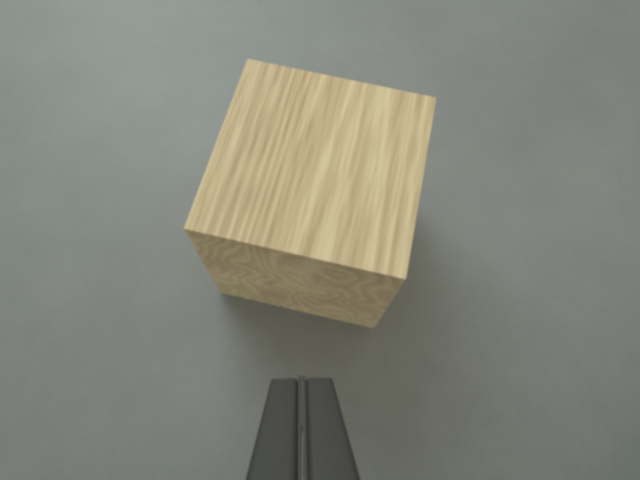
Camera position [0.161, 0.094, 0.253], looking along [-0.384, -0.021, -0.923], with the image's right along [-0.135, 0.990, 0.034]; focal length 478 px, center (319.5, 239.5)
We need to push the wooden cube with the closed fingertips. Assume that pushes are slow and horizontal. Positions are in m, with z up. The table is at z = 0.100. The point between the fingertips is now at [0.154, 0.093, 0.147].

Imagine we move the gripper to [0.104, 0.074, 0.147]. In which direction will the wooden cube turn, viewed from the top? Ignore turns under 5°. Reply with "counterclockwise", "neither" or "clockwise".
clockwise
